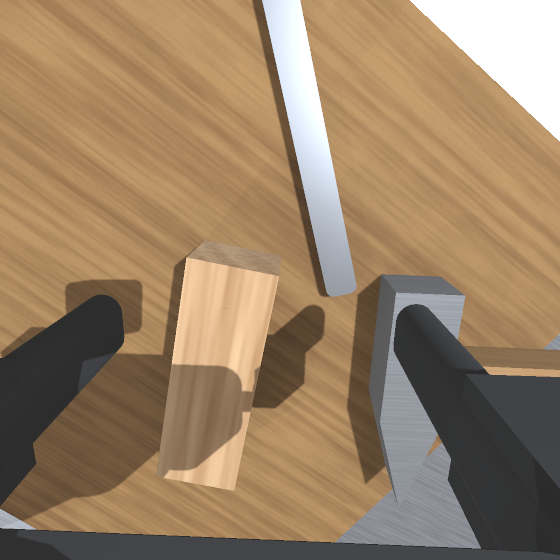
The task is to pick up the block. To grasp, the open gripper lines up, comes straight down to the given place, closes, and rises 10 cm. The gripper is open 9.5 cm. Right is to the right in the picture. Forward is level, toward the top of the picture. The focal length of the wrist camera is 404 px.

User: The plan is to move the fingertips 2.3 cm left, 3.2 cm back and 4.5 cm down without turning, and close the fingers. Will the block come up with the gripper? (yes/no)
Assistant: yes
